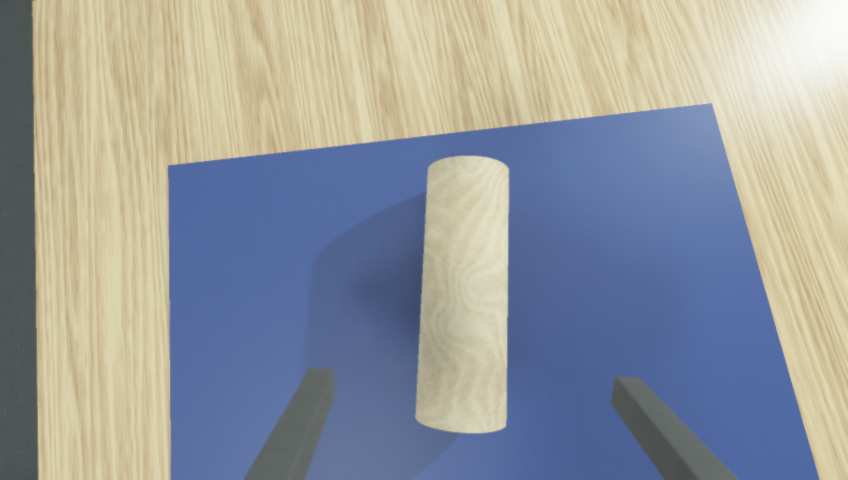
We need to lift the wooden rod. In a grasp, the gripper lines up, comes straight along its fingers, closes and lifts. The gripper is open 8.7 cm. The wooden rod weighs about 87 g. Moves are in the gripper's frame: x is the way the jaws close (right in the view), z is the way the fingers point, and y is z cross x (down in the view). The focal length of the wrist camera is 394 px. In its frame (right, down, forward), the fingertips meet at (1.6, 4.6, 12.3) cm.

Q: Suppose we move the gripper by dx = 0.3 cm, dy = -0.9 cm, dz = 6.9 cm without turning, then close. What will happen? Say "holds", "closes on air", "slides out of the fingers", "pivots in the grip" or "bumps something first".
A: holds

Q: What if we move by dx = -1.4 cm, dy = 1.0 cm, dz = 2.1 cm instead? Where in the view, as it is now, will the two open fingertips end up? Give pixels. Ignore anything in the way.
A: (309, 371) and (545, 378)

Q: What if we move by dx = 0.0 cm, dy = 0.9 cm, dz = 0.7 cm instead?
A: (339, 395) and (598, 402)

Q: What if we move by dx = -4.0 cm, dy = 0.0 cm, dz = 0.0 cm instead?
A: (205, 379) and (484, 387)

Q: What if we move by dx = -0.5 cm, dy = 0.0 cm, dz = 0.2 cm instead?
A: (321, 379) and (596, 387)
